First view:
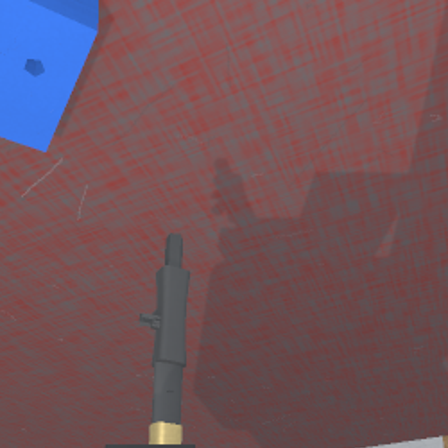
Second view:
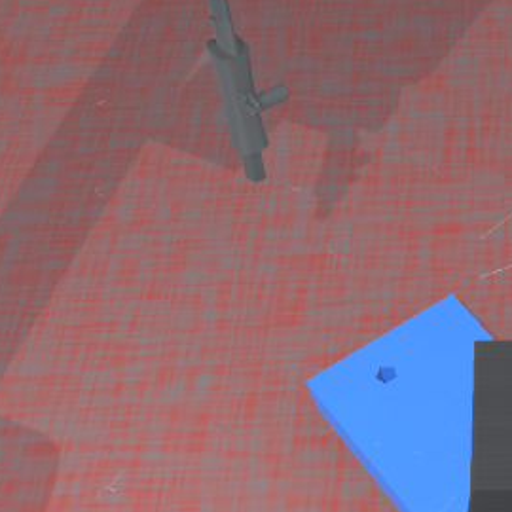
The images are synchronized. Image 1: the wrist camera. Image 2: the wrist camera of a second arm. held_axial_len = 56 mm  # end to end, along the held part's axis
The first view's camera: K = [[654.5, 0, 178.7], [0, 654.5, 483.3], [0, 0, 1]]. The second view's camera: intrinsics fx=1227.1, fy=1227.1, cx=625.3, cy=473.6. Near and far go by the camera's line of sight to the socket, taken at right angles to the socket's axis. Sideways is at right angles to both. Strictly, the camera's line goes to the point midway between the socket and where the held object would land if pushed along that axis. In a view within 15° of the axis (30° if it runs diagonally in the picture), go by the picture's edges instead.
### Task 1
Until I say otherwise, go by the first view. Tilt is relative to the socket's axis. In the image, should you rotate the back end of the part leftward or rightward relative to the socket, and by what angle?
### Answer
Rightward, 3°
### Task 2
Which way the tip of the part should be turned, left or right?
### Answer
It should be turned to the left.
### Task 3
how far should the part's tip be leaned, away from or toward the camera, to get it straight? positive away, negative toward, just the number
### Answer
+6°
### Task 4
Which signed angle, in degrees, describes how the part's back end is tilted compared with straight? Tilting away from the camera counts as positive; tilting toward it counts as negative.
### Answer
+6°
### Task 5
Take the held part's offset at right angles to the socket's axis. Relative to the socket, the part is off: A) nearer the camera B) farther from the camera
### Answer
B
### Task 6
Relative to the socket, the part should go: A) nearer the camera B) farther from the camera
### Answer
A
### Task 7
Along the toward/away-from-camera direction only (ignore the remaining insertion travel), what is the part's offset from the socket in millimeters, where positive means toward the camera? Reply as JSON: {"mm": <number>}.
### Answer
{"mm": -8.5}
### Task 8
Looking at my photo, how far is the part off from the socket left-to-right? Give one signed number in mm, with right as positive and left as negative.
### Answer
+26.9 mm
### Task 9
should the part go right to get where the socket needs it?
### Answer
no
